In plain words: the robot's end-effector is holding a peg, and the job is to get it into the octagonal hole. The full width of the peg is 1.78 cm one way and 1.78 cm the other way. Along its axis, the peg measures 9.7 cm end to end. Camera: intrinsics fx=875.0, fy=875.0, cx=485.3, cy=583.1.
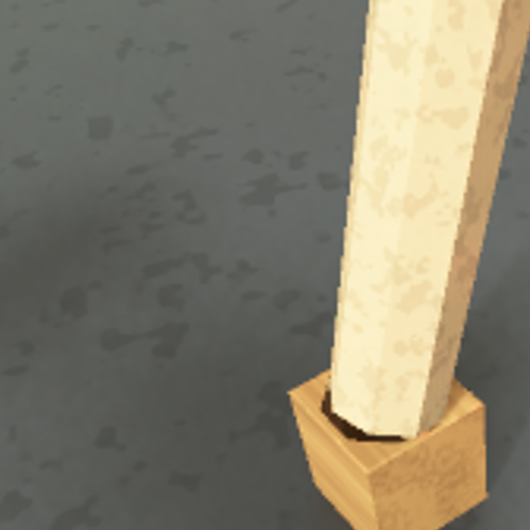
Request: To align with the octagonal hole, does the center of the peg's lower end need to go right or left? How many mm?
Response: 0.2 mm left

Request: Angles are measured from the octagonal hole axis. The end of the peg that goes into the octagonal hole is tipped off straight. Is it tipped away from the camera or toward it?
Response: toward

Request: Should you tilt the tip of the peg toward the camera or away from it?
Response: away

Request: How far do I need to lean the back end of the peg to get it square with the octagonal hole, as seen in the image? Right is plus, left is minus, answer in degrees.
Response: -15.2°

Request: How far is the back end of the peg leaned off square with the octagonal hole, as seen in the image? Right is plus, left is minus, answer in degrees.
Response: 15.2°

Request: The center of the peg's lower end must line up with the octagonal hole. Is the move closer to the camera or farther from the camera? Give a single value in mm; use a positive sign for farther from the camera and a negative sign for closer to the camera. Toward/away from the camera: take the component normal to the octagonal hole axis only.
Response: 4.1

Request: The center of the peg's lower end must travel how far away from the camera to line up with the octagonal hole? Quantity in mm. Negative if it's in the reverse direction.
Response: 4.1
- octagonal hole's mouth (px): (385, 396)
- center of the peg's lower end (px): (386, 401)
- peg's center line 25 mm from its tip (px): (410, 256)
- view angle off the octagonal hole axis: 45.8°
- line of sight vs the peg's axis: 54.9°
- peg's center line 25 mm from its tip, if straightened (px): (365, 270)
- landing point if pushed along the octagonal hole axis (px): (388, 413)
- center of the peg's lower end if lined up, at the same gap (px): (382, 383)
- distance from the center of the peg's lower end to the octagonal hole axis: 4.1 mm
